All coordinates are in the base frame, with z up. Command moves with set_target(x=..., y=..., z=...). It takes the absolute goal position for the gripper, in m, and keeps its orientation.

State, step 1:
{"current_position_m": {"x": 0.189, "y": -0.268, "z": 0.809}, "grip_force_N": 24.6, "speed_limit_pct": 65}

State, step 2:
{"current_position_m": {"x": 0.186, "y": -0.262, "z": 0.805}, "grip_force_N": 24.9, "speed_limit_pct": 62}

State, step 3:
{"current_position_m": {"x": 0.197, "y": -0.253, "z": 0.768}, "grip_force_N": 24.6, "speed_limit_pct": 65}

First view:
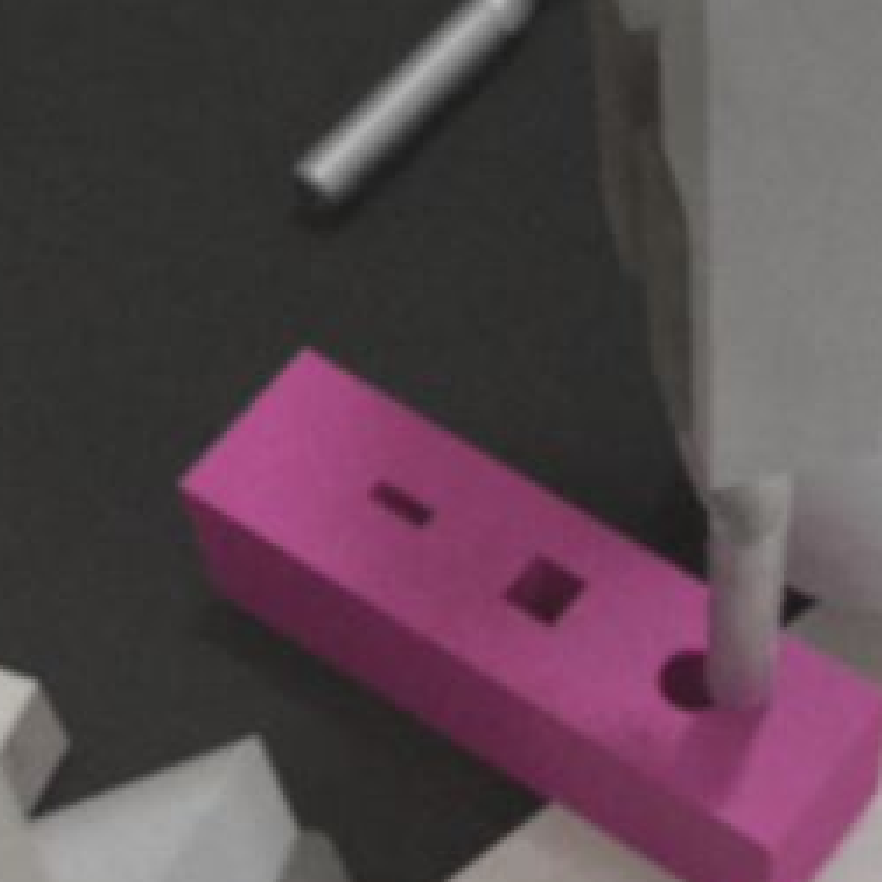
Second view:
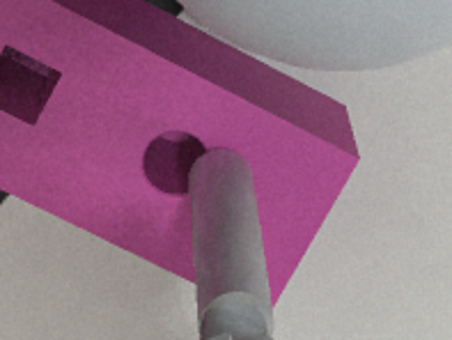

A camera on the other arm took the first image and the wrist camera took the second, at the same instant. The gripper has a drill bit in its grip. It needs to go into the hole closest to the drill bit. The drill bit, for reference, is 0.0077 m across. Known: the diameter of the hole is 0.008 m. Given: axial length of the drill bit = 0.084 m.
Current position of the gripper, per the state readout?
{"x": 0.197, "y": -0.253, "z": 0.768}
